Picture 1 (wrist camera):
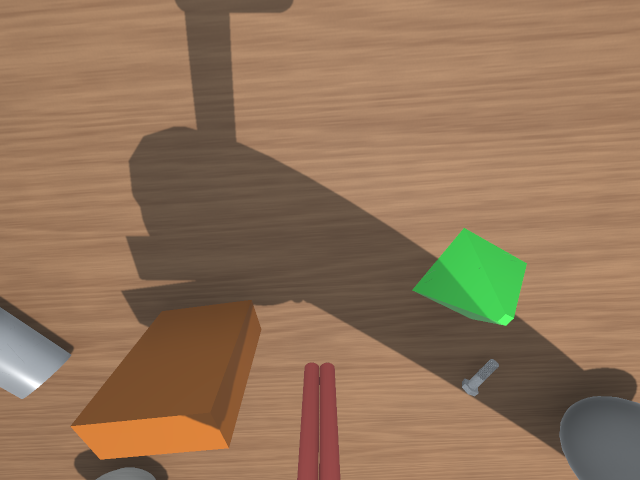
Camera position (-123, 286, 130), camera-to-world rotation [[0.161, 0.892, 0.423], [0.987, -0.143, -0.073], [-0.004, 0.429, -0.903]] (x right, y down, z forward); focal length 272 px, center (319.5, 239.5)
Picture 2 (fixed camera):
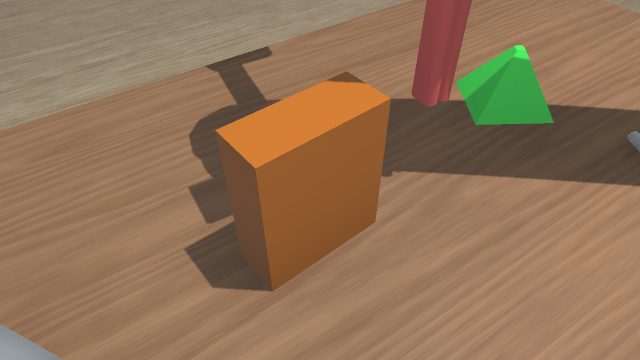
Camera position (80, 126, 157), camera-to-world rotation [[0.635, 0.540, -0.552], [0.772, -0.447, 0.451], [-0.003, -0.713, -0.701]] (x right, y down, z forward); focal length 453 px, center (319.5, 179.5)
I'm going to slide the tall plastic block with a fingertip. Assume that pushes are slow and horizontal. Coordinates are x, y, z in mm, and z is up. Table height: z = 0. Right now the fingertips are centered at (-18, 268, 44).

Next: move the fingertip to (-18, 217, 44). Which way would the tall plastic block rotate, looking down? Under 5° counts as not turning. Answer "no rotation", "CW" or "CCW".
no rotation

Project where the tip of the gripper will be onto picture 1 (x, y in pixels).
(210, 382)

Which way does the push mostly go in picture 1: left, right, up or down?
left
